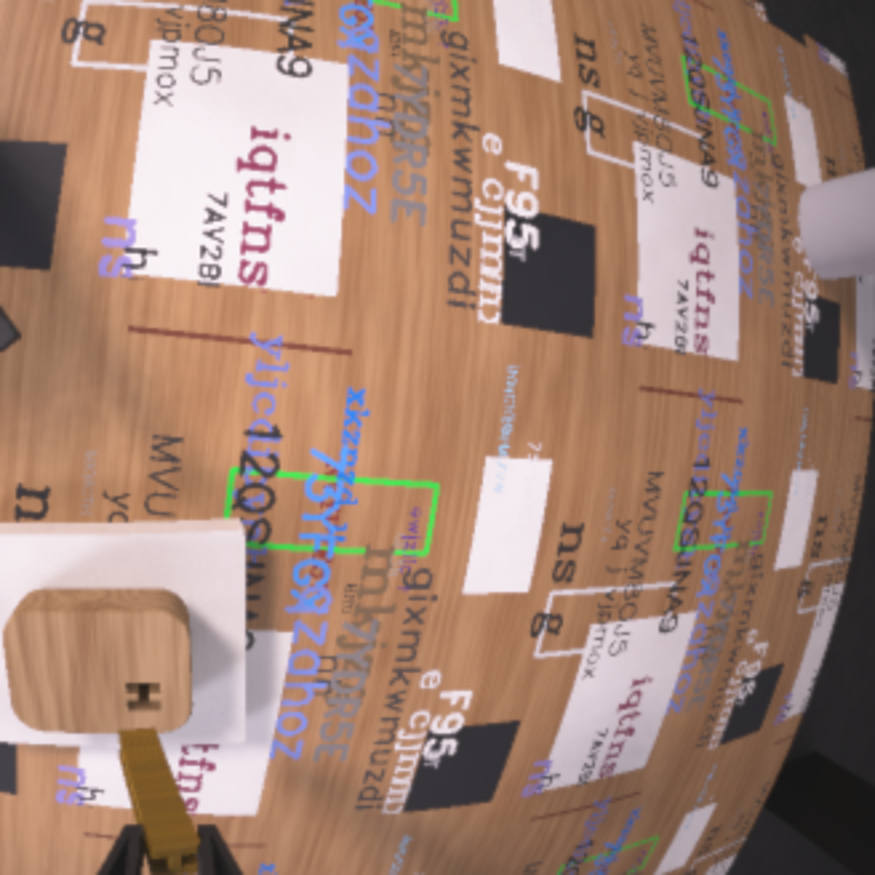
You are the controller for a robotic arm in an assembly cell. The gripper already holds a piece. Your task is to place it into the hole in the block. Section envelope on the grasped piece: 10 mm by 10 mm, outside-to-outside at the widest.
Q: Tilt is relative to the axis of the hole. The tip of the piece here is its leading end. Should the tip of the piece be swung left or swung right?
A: It should be swung right.
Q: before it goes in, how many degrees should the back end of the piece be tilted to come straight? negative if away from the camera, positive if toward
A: -2.5°
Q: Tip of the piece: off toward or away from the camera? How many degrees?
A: Away, 2.5°
